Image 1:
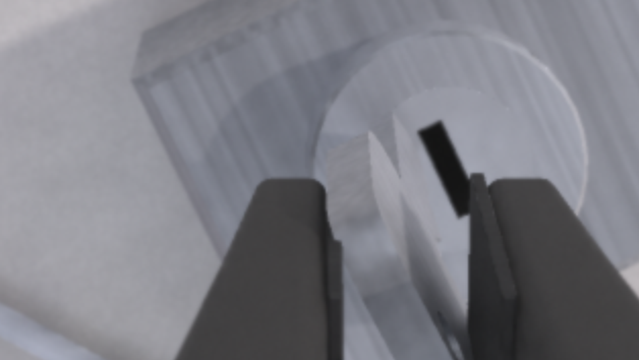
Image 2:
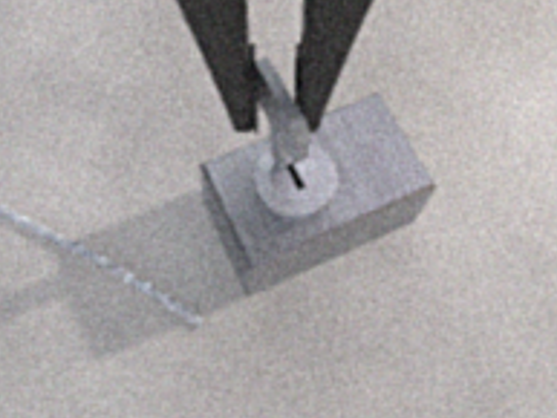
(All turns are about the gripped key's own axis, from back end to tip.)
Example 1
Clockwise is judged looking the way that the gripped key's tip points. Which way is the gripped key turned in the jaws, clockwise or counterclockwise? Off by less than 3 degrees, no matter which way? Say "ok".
Counterclockwise
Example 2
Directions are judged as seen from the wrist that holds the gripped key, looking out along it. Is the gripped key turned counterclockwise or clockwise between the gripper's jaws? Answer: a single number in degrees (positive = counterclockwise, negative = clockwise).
+27.0
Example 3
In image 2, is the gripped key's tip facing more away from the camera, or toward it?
Away
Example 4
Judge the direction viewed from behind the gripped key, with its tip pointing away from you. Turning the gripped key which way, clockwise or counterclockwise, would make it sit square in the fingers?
Clockwise
